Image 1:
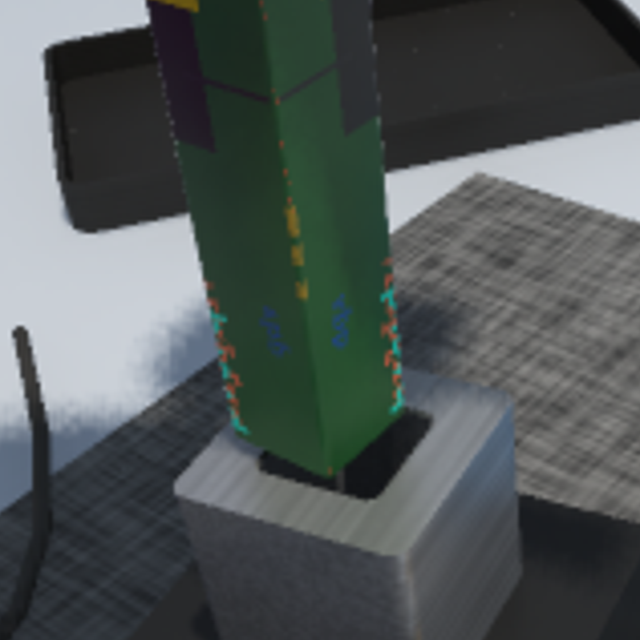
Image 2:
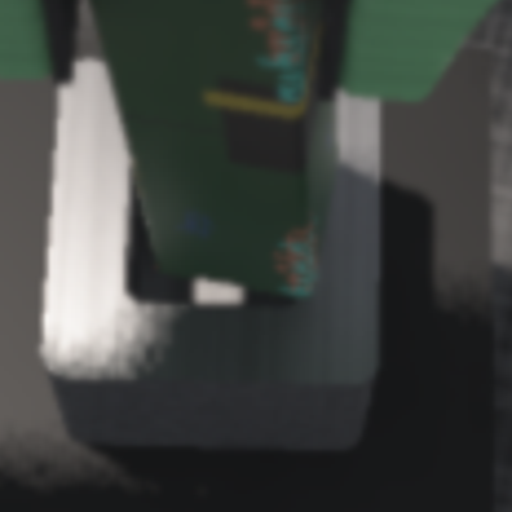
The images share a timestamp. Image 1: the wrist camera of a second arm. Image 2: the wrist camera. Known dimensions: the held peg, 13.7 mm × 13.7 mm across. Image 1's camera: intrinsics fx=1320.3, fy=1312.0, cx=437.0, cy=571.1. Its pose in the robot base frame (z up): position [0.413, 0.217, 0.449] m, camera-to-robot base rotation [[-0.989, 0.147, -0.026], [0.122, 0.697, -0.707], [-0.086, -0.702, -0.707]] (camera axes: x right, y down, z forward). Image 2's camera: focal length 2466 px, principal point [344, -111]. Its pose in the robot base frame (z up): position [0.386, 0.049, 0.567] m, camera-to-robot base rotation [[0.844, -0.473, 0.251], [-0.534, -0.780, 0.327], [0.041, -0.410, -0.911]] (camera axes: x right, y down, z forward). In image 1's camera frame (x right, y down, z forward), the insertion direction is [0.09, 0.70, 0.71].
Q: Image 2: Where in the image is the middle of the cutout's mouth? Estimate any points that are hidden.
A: [215, 218]
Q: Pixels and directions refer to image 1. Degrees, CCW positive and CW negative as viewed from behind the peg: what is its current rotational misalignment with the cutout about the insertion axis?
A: -9°
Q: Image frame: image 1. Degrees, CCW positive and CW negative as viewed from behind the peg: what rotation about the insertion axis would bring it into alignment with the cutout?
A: 9°
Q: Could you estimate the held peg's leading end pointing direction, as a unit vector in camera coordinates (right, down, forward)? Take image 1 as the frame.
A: [0.05, 0.69, 0.72]
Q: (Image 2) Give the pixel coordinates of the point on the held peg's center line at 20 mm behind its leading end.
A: [240, 141]
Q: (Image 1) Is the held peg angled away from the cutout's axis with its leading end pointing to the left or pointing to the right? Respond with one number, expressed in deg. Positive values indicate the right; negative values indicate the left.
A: -2
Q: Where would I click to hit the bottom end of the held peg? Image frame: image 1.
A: [320, 428]
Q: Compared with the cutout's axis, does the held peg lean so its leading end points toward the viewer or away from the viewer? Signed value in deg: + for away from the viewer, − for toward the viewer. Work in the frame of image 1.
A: 1
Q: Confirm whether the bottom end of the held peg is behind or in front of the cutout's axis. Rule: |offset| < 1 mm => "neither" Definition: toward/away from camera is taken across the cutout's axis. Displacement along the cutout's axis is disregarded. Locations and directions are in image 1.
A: Behind
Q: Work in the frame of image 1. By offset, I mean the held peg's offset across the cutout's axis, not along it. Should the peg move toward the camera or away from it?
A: toward
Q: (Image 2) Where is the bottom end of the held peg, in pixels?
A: [249, 213]
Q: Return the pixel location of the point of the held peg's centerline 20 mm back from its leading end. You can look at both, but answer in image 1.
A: [298, 273]
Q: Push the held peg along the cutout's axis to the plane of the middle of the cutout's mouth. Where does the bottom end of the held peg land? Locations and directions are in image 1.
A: [322, 436]
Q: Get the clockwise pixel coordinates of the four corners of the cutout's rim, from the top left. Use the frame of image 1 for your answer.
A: [321, 388], [436, 416], [373, 500], [253, 467]
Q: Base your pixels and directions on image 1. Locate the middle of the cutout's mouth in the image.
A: [346, 441]
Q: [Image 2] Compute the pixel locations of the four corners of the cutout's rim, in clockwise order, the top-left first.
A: [135, 135], [302, 140], [298, 303], [126, 298]
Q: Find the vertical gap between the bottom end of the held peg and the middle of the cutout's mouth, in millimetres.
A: 1.2 mm
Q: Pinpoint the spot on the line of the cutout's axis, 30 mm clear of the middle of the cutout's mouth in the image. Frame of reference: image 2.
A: [213, 105]
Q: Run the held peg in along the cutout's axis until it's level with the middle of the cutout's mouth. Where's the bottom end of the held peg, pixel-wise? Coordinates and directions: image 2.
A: [249, 217]
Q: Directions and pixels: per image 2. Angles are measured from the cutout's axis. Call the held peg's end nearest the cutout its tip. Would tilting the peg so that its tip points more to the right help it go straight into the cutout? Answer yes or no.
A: no
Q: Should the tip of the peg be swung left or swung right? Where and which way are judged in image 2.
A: It should be swung left.
